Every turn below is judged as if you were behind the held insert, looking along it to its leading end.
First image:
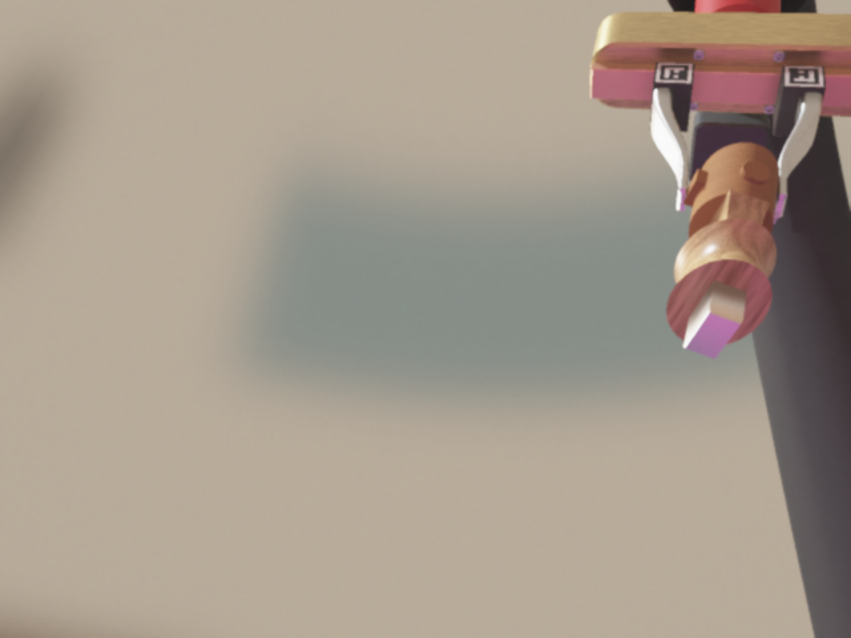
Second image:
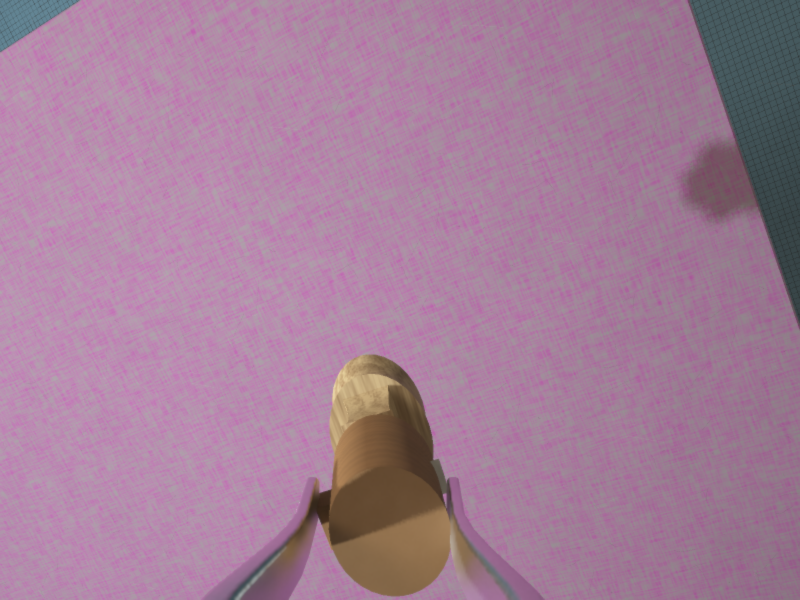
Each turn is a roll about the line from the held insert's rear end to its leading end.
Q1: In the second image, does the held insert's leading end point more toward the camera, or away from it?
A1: Away
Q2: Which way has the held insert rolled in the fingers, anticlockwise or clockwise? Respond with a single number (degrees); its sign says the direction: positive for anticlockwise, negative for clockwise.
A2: 17.1
